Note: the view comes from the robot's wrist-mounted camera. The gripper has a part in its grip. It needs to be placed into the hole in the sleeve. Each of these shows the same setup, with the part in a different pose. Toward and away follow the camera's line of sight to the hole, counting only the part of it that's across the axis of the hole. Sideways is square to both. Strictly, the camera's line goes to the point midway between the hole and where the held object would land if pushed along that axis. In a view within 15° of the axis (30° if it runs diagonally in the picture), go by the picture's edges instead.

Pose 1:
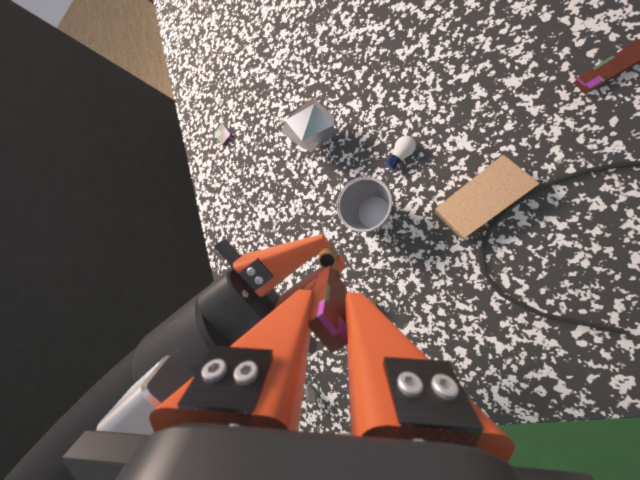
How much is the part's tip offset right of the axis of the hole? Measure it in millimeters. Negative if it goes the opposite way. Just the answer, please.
4.4
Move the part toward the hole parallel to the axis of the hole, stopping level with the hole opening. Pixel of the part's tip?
(333, 265)

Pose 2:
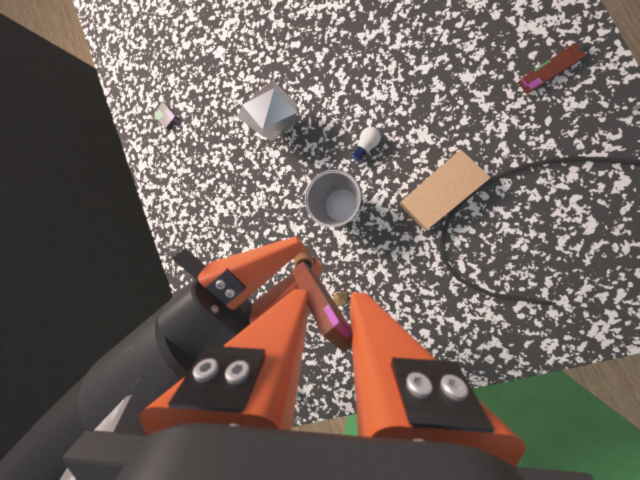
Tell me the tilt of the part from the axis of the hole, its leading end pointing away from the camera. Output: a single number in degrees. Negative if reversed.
-6
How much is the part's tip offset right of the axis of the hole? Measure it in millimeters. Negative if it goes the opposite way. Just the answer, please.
-1.8
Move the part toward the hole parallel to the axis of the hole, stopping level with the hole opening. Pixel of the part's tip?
(300, 261)

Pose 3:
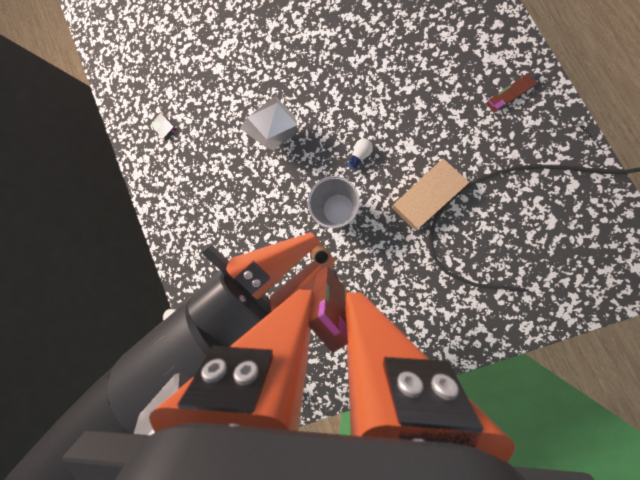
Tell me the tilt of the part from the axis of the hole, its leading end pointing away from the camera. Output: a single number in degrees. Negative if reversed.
9
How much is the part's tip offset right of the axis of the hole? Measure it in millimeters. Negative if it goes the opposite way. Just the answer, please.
-0.7
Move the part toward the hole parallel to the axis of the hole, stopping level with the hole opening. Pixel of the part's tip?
(321, 259)

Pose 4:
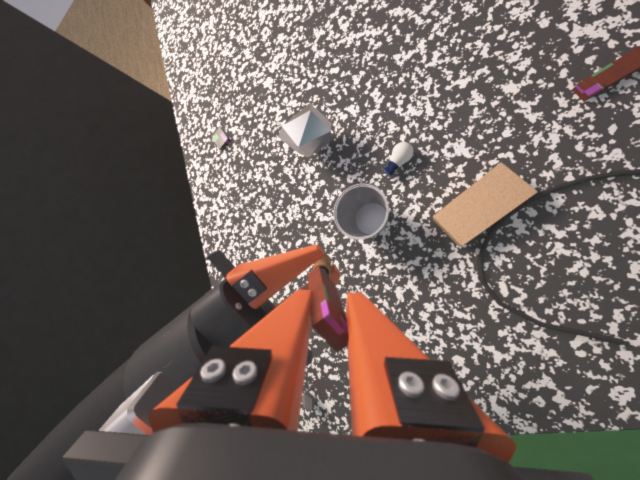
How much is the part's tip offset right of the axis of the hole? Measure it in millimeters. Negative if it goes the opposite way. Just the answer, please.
-0.8
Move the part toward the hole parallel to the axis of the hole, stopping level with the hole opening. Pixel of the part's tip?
(321, 266)

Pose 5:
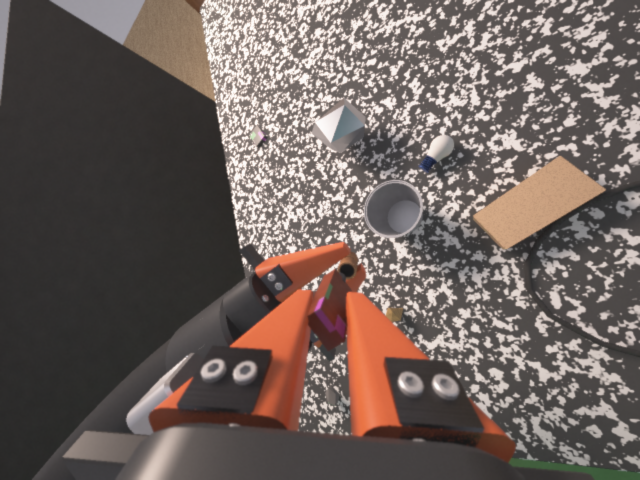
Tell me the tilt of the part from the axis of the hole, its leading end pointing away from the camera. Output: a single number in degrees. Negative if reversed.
5
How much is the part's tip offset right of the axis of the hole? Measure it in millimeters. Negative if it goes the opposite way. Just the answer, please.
-3.5
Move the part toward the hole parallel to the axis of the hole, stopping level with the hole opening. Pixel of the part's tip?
(341, 270)

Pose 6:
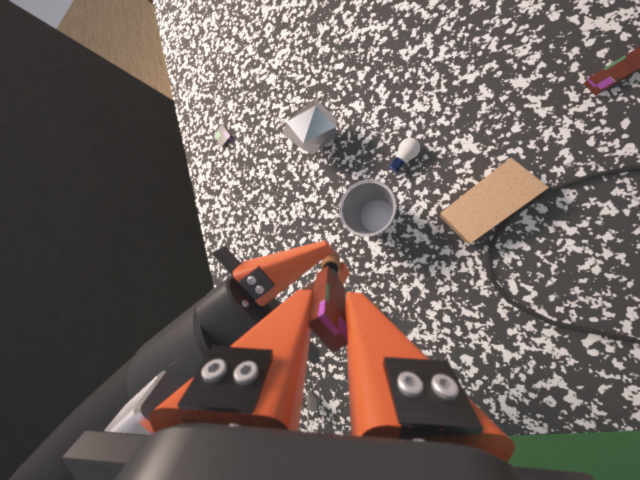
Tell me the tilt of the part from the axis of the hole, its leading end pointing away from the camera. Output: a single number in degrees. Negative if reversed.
0
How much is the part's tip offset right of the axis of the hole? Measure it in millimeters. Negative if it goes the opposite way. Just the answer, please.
0.0
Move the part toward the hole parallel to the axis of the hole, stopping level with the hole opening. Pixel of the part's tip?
(330, 269)

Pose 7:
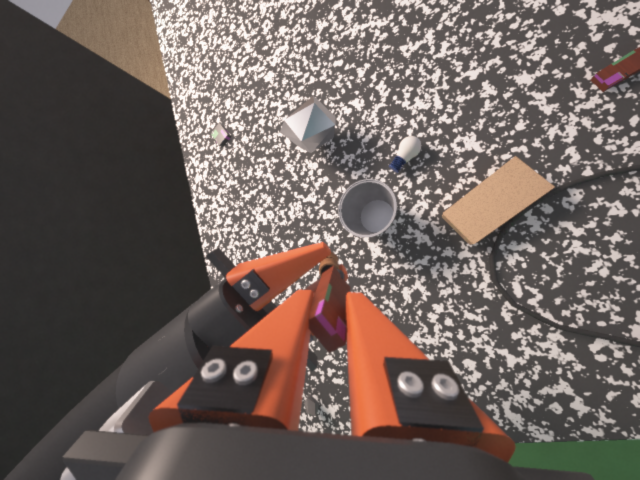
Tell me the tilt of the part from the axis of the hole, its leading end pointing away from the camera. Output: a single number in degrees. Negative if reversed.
0
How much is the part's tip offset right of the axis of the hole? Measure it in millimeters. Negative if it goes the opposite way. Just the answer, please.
5.5
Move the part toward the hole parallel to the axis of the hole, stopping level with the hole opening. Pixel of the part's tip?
(337, 273)

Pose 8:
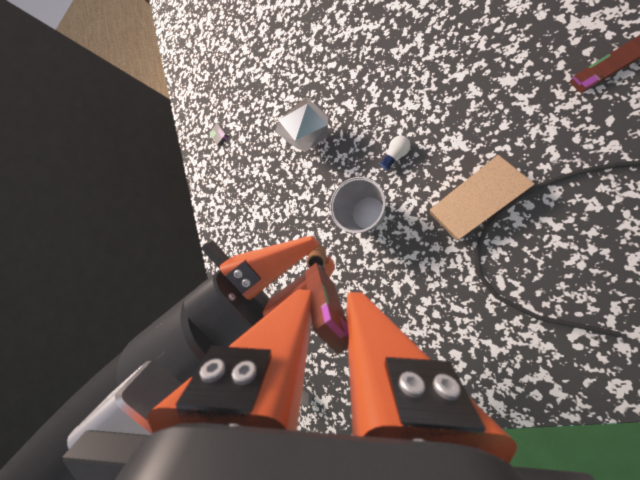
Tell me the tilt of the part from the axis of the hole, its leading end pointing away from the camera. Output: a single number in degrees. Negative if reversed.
-3
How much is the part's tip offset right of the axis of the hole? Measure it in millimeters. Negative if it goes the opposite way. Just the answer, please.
1.8
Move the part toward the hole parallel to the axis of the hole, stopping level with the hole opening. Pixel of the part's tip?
(318, 262)
